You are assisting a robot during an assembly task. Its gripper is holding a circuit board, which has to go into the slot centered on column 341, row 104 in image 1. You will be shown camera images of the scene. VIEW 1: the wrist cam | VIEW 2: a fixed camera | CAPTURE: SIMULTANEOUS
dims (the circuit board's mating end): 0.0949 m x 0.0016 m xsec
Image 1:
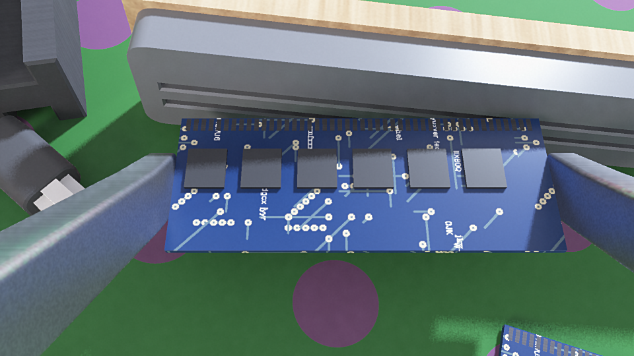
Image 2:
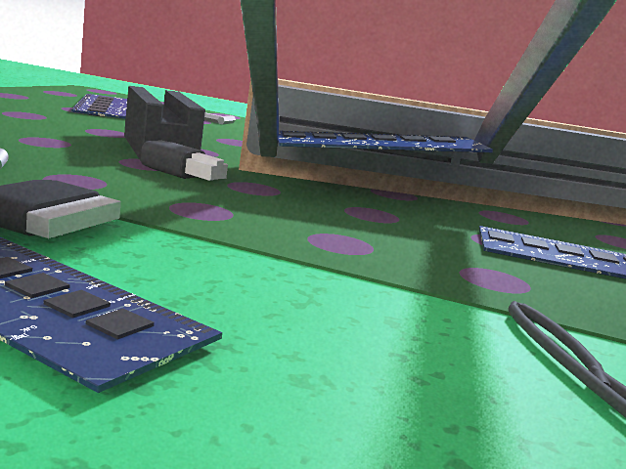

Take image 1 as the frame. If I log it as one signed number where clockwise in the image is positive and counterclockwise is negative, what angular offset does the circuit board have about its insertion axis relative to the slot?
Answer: -6°
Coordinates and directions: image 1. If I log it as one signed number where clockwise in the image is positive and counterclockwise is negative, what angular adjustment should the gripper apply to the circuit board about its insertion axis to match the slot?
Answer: 6°
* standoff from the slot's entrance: 3.9 mm
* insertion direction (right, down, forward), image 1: [0.05, -0.90, 0.44]
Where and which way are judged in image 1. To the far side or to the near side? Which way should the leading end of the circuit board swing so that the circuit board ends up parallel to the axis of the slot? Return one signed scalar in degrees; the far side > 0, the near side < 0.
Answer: 0
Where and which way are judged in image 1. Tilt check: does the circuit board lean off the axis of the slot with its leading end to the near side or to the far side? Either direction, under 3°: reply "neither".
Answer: neither
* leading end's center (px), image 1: [360, 119]
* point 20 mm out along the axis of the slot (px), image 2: [366, 138]
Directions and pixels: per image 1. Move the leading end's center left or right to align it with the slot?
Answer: left
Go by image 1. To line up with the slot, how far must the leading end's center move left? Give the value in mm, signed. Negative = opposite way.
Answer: +5.1
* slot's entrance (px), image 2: [360, 132]
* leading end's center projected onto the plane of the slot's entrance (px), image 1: [360, 107]
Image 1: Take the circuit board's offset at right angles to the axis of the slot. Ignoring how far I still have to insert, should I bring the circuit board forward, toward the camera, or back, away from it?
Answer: I should bring it forward.
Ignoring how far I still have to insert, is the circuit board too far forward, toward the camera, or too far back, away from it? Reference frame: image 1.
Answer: It's too far back.
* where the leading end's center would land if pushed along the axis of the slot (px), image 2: [370, 134]
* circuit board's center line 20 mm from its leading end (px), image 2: [380, 141]
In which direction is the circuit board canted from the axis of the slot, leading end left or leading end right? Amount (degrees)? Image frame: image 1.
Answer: left, 3°
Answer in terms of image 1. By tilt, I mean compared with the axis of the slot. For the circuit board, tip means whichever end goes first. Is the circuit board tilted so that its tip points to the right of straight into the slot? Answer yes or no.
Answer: no
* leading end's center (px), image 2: [371, 135]
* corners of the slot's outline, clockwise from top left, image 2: [267, 115], [451, 143], [450, 148], [266, 120]
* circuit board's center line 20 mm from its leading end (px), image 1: [362, 187]
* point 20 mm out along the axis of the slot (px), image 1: [339, 170]
